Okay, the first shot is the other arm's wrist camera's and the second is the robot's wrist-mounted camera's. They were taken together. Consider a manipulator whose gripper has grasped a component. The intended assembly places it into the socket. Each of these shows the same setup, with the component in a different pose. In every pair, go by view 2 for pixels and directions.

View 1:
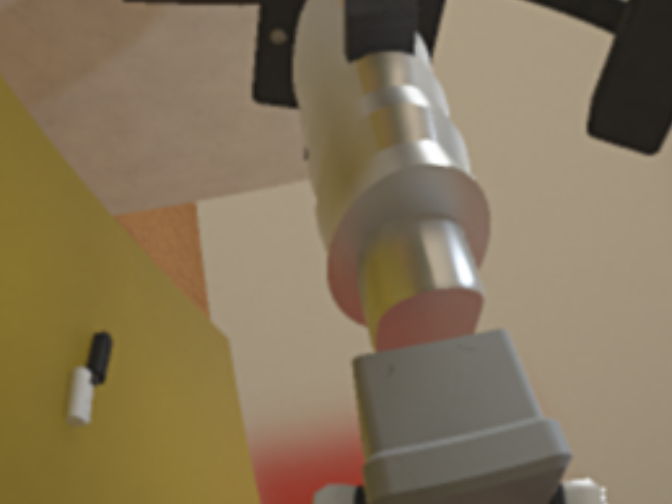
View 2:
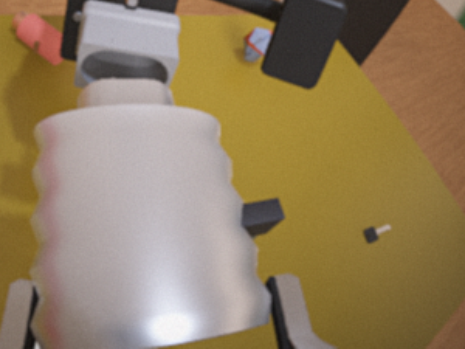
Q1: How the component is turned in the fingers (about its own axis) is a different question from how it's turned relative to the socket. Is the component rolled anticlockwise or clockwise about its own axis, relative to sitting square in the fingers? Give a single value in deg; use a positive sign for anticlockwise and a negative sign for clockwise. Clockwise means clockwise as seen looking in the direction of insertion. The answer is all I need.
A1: -9.6
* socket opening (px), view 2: (124, 73)

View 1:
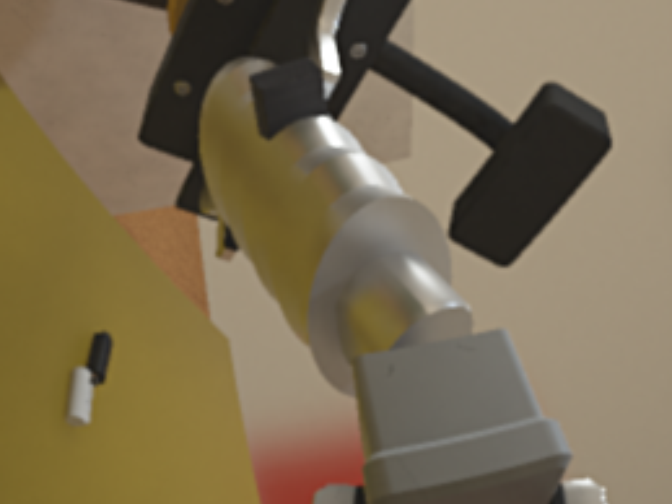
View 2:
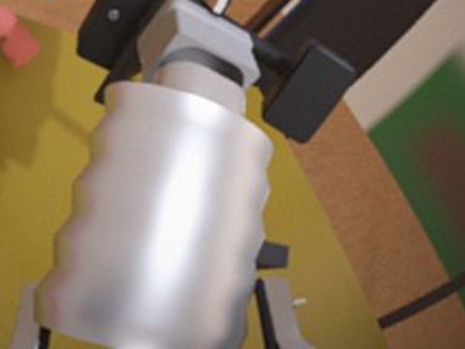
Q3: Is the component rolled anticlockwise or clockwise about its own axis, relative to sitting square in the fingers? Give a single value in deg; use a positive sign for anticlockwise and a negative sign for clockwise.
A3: -29.2
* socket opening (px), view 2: (202, 78)

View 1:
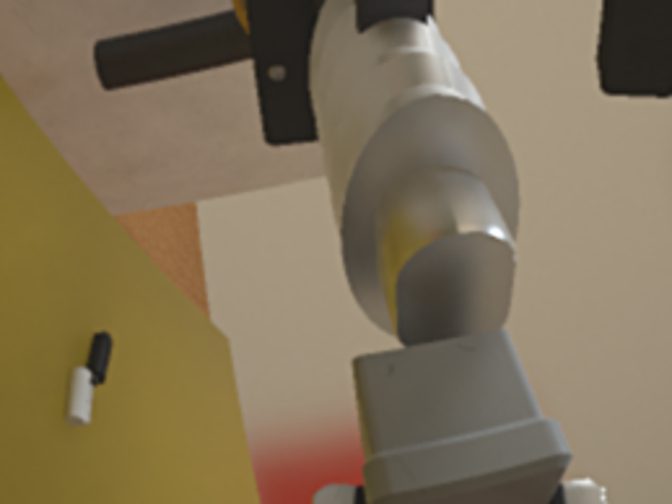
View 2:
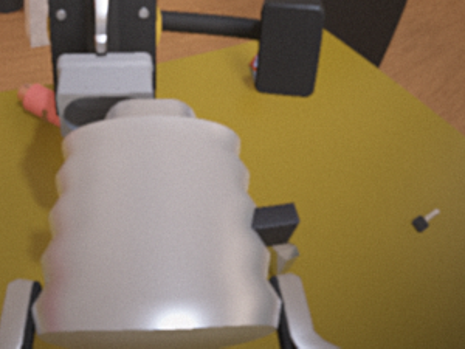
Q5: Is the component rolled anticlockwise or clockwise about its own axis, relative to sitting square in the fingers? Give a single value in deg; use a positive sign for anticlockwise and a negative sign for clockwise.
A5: 0.0
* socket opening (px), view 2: (105, 116)
